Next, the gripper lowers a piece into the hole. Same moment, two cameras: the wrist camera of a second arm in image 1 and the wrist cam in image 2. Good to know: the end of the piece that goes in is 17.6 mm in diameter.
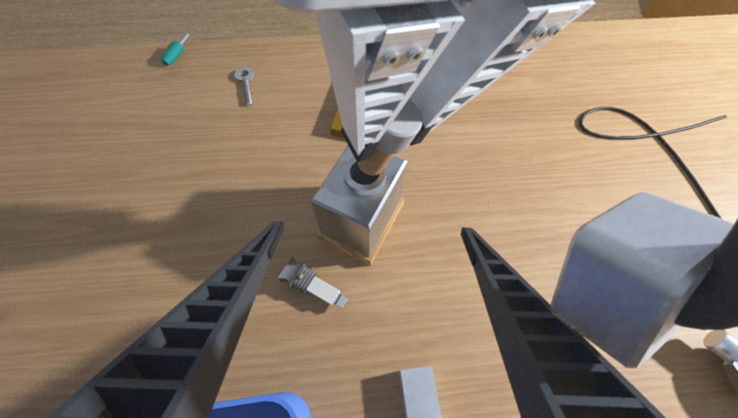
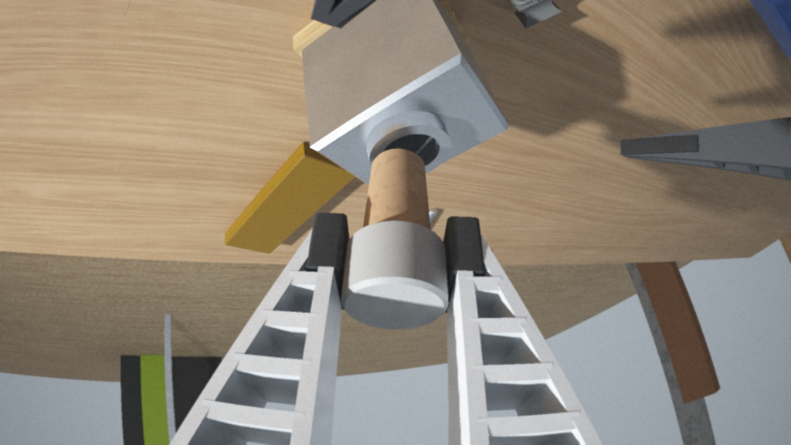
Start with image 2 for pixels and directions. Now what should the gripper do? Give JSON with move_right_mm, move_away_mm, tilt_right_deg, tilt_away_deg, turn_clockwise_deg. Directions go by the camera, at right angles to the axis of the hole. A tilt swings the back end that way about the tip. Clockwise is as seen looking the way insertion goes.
{"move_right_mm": 4.8, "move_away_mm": -0.3, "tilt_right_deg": 10, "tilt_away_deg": 13, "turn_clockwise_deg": 0}
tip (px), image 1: (370, 163)
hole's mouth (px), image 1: (364, 171)
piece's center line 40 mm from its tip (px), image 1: (394, 121)
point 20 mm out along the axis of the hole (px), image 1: (364, 151)
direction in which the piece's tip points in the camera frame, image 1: [-0.28, 0.38, 0.88]
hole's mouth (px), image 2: (410, 153)
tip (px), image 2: (398, 169)
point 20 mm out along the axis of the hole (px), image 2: (426, 209)
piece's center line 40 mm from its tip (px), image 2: (395, 286)
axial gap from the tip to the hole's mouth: 4.0 mm
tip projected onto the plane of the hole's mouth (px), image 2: (395, 158)
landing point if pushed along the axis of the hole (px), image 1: (370, 167)
